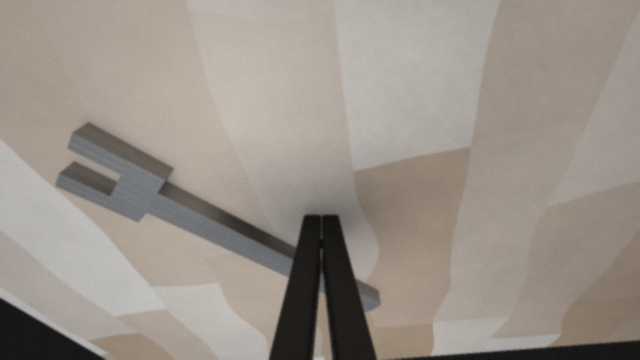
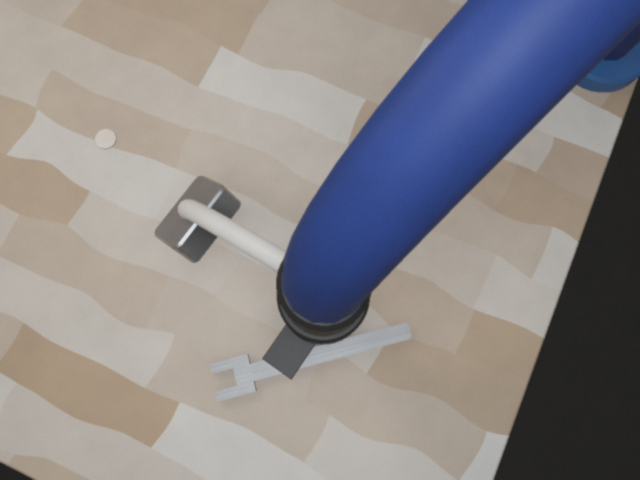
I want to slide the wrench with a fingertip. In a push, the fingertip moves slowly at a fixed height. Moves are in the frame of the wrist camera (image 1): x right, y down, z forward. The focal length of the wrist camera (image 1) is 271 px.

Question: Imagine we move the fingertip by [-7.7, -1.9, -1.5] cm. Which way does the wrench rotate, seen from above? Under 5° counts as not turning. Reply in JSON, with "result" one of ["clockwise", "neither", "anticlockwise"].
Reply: {"result": "anticlockwise"}
